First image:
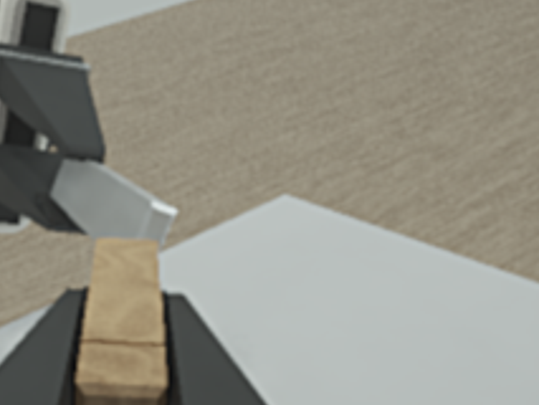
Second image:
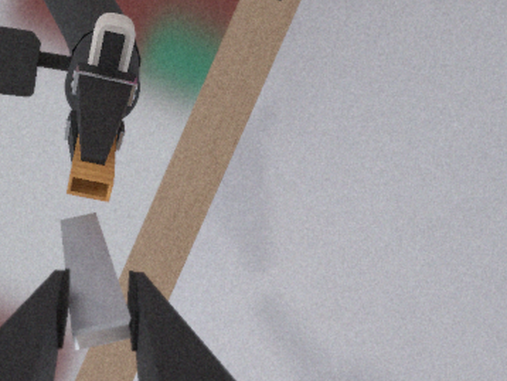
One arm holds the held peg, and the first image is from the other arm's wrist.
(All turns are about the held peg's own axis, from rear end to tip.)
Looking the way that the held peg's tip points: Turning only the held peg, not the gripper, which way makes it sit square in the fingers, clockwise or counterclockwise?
clockwise
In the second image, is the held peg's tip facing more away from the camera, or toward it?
away
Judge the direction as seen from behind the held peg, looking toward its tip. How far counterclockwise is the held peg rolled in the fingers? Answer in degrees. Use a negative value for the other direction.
12
